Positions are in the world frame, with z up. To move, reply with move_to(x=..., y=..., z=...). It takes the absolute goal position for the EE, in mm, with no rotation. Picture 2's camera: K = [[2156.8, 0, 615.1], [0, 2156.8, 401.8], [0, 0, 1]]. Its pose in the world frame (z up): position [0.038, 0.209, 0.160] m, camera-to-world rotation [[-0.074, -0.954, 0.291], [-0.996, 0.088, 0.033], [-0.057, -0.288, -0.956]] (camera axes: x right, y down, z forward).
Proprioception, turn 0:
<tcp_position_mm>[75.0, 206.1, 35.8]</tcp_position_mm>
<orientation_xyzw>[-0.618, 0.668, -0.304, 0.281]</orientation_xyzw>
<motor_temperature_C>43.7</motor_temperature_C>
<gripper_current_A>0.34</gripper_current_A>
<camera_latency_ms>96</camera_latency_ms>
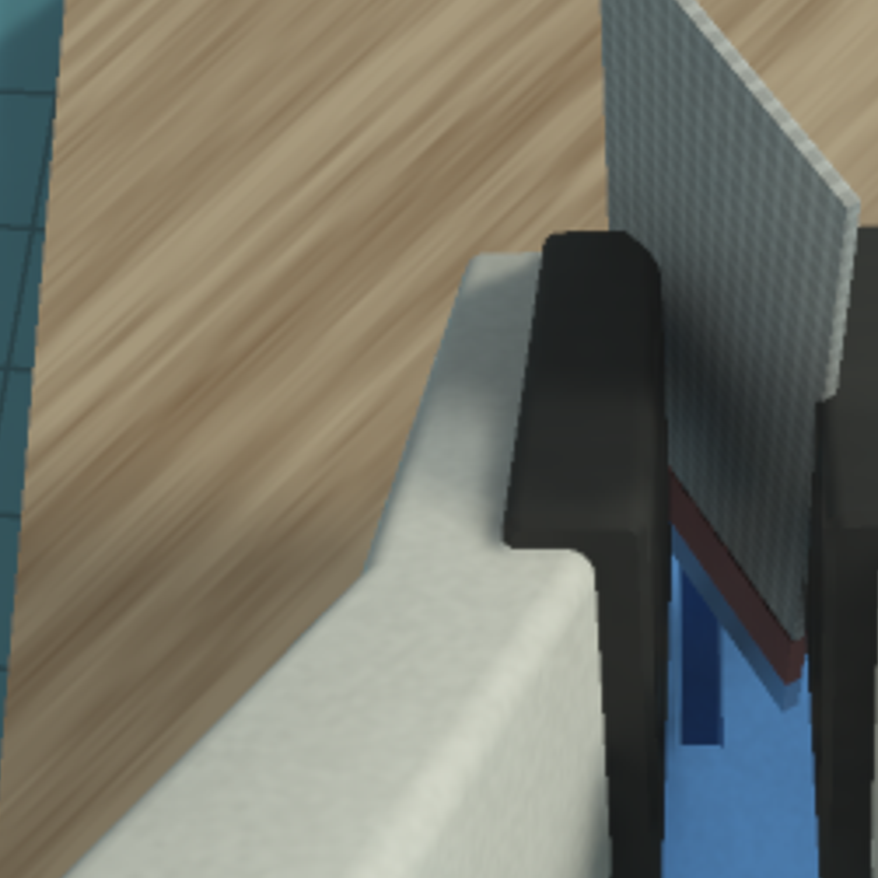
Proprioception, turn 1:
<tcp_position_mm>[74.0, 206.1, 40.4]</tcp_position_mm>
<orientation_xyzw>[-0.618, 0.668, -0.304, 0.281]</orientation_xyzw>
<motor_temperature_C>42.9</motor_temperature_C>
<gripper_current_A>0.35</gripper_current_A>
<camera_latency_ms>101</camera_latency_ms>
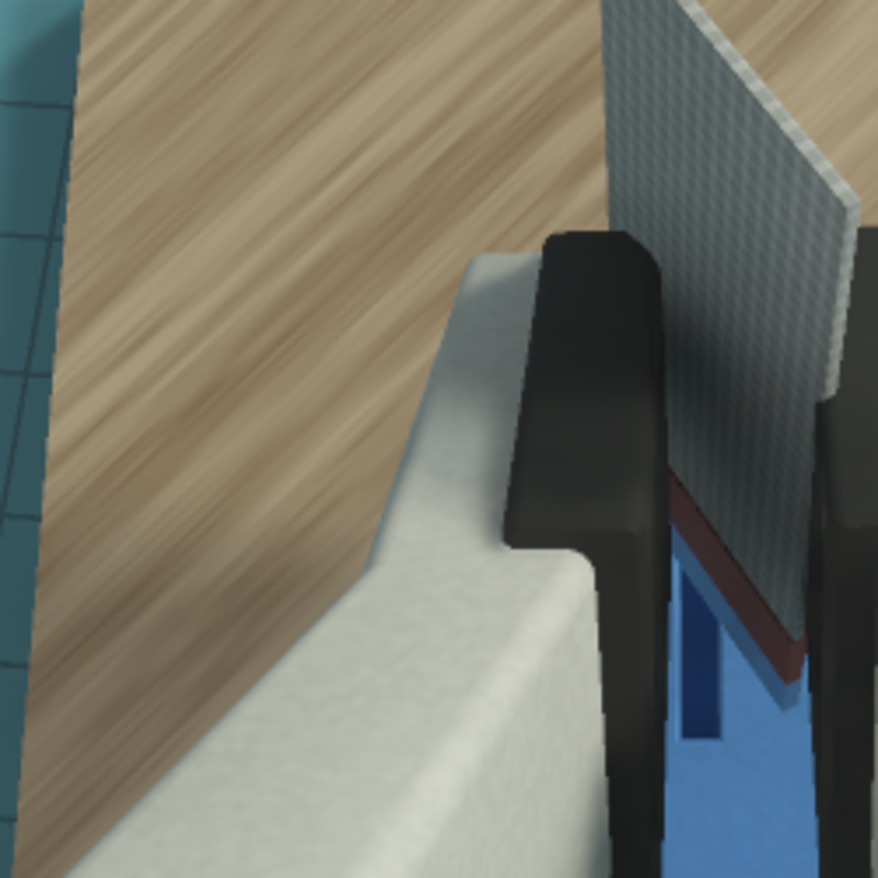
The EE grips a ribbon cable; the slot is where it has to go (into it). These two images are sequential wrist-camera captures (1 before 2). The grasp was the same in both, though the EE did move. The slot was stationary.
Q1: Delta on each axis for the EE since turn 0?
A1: [-1.0, 0.0, 4.6]
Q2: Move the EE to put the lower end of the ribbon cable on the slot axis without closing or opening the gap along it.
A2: move_to(x=76.1, y=206.4, z=40.4)
